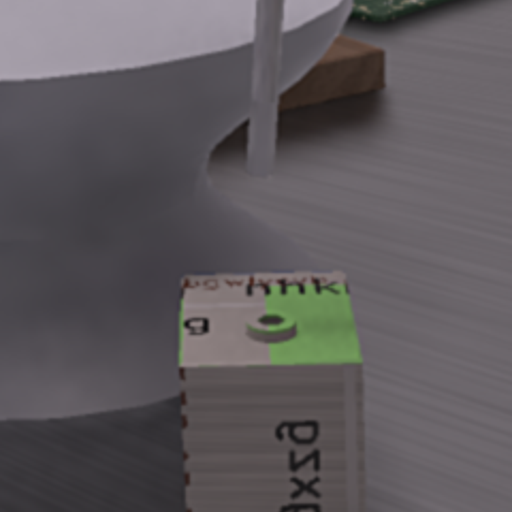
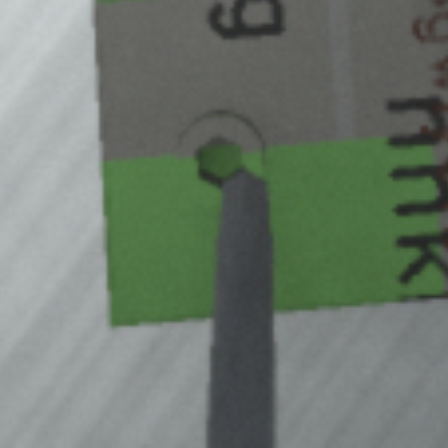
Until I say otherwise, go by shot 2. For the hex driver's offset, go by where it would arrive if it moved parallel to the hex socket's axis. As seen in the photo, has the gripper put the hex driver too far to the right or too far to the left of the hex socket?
It has put it too far to the right.
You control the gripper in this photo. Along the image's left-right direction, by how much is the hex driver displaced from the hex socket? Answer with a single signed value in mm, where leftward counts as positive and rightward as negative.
-2.4 mm
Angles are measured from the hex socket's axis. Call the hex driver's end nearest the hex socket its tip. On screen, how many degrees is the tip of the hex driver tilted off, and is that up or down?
5°, up
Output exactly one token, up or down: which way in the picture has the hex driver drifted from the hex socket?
up
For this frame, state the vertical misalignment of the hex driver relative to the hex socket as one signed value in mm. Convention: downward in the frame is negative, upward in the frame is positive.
+0.9 mm
